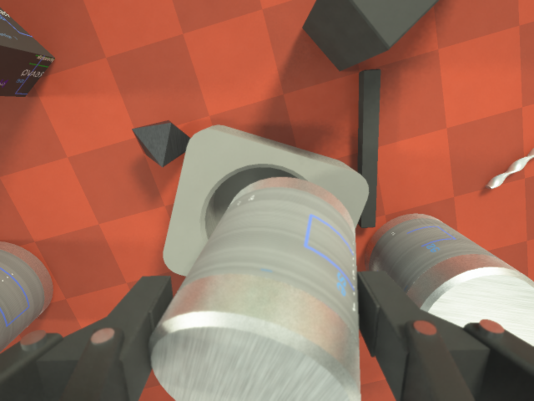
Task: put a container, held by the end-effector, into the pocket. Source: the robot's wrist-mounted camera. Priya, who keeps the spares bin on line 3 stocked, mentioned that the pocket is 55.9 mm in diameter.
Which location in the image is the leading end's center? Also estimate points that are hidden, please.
x=288, y=231
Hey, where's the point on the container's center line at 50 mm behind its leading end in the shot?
x=260, y=339
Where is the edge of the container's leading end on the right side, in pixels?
x=350, y=235
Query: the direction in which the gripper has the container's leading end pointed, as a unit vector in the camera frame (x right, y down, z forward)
[0.22, -0.51, 0.83]
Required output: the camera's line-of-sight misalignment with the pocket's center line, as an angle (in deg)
22 degrees
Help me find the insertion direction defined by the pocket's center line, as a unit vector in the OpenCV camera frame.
[-0.02, -0.28, 0.96]
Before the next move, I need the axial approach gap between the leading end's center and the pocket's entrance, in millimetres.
15.5 mm
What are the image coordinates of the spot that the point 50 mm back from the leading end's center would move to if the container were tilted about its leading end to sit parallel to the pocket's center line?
x=304, y=307
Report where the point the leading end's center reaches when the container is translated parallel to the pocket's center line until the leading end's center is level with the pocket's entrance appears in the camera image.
x=285, y=218
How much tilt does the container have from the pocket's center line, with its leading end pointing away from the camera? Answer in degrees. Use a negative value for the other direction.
-14
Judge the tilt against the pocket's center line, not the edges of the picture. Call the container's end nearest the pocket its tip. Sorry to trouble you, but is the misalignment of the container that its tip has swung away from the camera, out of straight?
No
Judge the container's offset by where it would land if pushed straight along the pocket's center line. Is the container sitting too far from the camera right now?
No
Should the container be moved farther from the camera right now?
Yes
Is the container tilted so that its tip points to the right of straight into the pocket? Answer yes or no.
yes
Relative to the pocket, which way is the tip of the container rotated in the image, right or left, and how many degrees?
Right, 15 degrees
